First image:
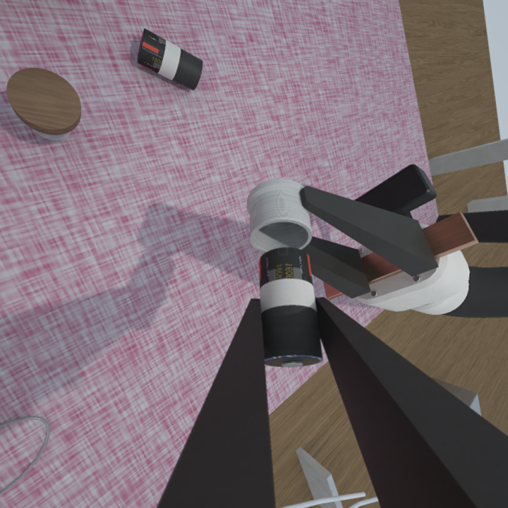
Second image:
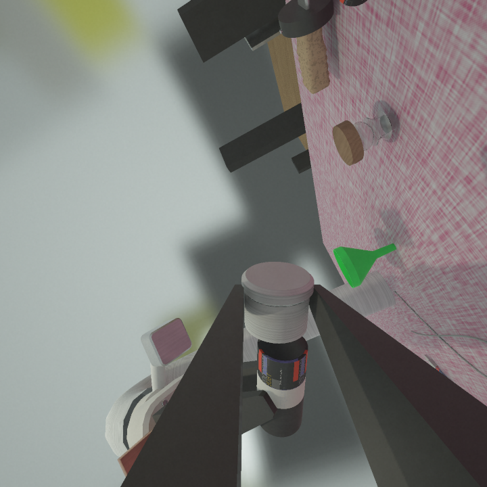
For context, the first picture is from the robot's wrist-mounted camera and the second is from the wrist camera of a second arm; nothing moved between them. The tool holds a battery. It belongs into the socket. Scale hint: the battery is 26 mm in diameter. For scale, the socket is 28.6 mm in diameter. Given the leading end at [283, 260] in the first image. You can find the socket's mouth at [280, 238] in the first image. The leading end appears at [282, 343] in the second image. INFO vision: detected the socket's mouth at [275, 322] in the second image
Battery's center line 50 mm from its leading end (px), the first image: [292, 362]
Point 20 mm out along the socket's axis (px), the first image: [283, 273]
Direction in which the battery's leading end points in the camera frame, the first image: [-0.02, -0.85, 0.53]
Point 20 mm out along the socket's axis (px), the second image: [274, 353]
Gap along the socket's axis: 10 mm
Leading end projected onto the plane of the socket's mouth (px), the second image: [283, 327]
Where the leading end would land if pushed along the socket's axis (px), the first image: [282, 244]
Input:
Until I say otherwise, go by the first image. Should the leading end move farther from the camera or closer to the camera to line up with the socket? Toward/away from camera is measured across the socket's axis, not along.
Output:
Closer
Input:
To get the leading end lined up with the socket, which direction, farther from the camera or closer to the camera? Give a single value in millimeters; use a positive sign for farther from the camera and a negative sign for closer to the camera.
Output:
-6
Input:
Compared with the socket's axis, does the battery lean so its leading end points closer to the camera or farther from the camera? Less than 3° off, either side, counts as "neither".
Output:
neither
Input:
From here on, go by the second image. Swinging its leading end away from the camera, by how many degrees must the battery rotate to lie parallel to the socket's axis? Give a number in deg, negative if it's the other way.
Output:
0
